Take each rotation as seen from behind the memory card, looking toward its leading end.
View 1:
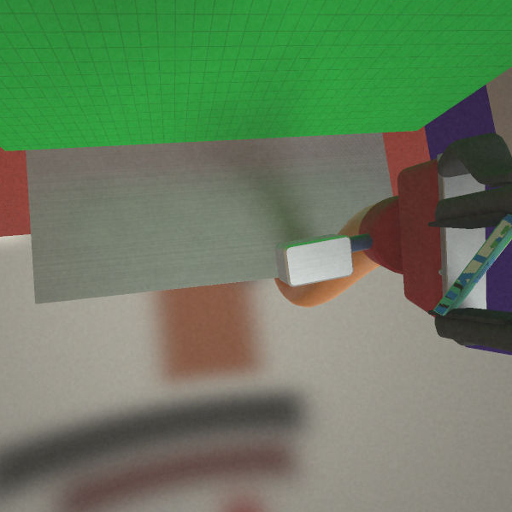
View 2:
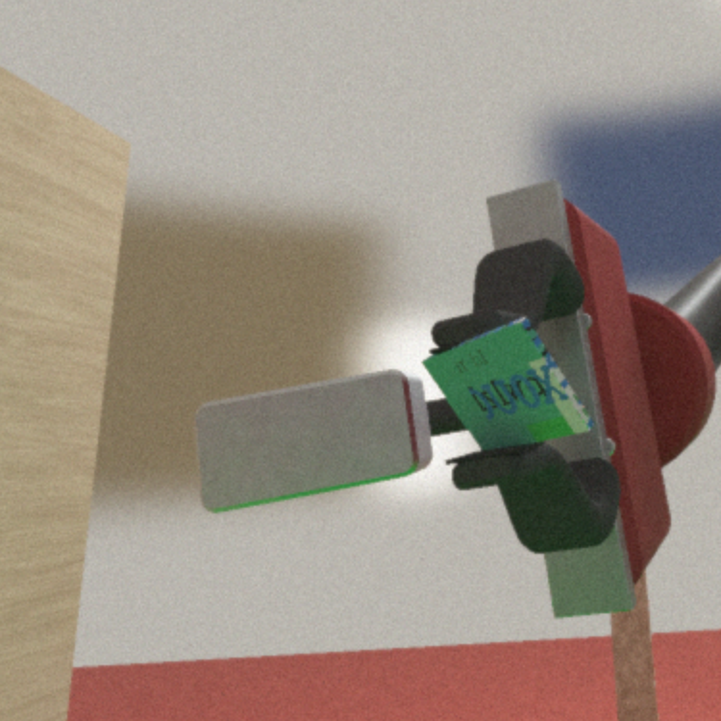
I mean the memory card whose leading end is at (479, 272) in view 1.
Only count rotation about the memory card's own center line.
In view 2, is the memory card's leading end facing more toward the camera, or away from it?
Toward
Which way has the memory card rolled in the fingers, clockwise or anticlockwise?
Clockwise
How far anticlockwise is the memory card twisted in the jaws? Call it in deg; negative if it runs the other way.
-29.1
